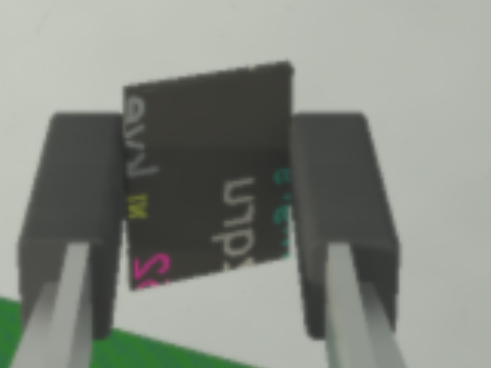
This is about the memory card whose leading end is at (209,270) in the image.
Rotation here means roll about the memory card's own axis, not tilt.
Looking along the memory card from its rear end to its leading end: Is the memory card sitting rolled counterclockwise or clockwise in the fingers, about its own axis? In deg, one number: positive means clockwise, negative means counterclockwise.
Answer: -16.2
